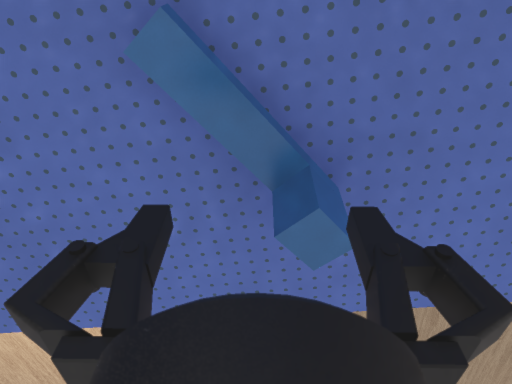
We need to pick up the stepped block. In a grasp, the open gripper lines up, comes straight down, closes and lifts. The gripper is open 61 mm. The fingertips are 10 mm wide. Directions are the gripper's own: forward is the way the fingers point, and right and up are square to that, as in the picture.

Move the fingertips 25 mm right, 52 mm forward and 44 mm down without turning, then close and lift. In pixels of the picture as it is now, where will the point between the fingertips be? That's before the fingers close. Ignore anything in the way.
(305, 220)

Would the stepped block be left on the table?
No

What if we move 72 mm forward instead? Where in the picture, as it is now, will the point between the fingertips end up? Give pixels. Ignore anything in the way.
(260, 129)

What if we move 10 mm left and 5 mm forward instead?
(231, 207)

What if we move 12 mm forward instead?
(259, 197)

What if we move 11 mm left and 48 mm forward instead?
(237, 151)
